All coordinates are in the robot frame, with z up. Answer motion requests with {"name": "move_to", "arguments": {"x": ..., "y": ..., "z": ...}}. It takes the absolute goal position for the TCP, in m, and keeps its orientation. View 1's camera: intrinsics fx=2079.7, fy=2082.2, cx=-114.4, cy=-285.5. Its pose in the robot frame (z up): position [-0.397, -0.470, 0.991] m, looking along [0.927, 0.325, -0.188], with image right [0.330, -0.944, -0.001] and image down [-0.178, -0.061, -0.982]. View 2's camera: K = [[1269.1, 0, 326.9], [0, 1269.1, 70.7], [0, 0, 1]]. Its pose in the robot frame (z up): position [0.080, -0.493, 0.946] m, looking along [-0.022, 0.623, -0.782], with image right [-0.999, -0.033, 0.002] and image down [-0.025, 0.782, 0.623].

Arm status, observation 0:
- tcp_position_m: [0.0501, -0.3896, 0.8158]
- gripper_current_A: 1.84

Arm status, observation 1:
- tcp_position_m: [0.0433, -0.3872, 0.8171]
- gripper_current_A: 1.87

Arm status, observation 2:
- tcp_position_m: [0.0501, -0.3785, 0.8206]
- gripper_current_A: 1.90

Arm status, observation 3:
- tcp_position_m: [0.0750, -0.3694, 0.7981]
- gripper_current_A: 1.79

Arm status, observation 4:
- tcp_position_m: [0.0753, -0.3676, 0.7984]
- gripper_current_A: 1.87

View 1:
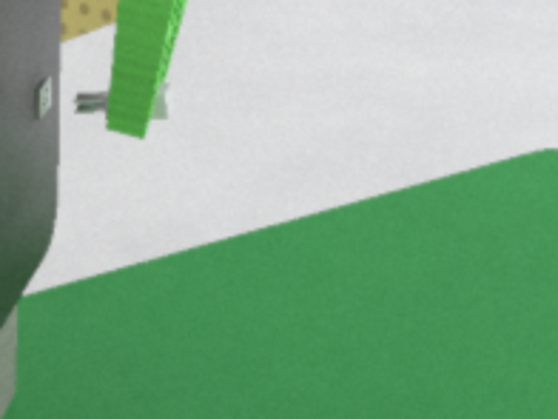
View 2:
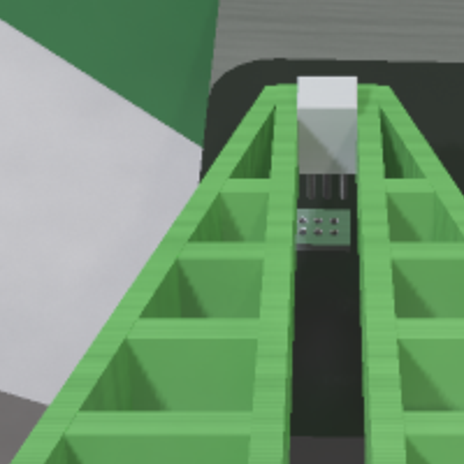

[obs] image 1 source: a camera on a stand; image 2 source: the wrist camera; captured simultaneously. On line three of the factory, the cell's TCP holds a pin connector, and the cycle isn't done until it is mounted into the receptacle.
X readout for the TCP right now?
0.0753

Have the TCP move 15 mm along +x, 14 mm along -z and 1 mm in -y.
{"name": "move_to", "arguments": {"x": 0.0903, "y": -0.3686, "z": 0.7844}}
